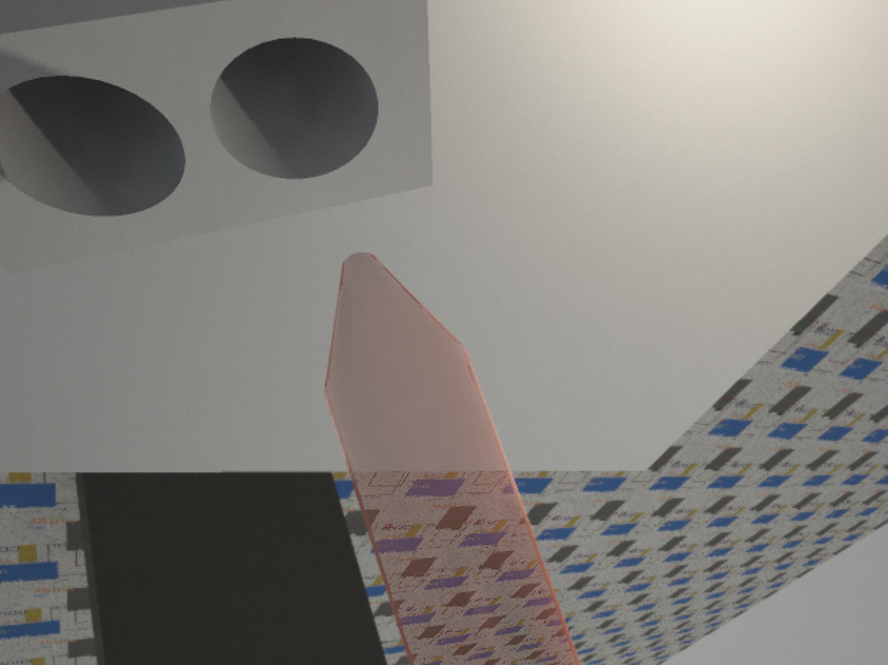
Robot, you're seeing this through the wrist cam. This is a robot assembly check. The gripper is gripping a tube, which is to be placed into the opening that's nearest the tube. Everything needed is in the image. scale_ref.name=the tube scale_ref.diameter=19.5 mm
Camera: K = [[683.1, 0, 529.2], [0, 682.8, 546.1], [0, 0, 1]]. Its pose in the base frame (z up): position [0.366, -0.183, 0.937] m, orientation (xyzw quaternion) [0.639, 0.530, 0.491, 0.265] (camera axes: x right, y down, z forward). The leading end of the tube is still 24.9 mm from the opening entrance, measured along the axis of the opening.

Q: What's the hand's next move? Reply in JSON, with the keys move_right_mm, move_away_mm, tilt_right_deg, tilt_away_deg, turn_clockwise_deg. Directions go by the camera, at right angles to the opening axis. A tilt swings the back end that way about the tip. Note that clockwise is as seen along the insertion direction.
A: {"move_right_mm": -1.6, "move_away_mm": -0.3, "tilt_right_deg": 0, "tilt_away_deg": 0, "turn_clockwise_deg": 0}
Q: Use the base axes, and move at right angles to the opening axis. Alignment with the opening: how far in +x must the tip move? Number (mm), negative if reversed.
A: -0.2
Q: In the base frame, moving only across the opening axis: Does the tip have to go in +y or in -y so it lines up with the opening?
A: -y
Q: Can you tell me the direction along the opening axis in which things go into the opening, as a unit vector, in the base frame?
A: [-0.21, 0.00, -0.98]
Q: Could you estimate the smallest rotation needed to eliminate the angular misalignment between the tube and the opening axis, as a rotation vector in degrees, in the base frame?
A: [0, 0, 0]
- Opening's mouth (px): [298, 116]
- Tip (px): [359, 264]
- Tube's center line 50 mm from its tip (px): [477, 610]
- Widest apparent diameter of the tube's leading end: 36 px
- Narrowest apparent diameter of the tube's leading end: 23 px
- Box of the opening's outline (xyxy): [210, 37, 378, 178]
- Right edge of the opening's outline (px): [377, 96]
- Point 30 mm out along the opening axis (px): [358, 298]
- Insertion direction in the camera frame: [-0.33, -0.93, 0.18]
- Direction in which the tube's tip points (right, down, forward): [-0.33, -0.93, 0.18]
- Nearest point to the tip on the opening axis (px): [347, 266]
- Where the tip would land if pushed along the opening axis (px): [309, 115]
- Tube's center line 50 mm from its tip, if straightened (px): [475, 611]
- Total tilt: 0°
